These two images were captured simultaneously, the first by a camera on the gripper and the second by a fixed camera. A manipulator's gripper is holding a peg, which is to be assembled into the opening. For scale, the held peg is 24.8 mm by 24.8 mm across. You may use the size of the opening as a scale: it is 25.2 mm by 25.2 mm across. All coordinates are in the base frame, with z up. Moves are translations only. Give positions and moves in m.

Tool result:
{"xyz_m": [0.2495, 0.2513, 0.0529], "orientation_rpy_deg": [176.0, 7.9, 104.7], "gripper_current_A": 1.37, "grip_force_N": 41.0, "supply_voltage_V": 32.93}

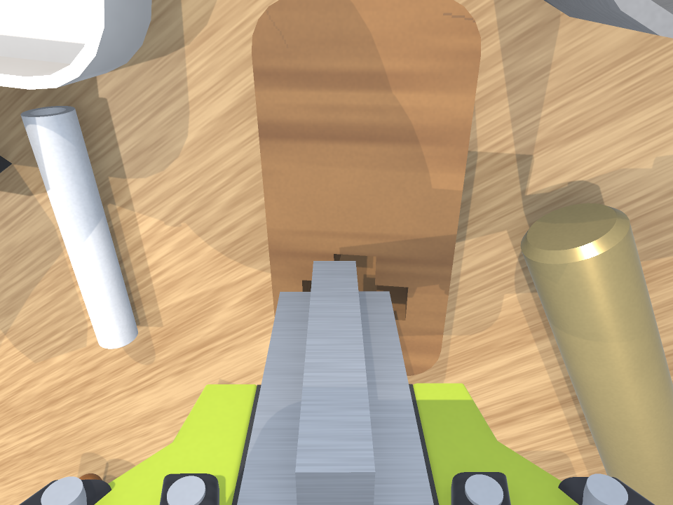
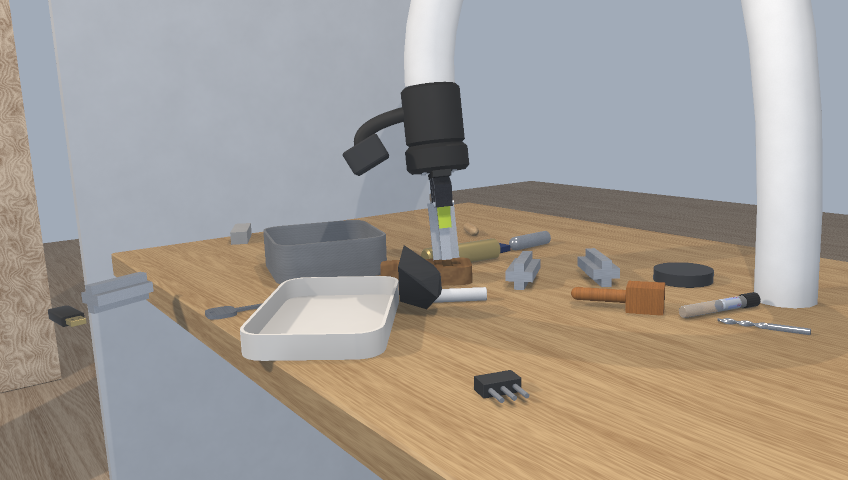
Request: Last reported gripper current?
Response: 1.37 A

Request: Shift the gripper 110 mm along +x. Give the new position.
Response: [0.3595, 0.2513, 0.0529]
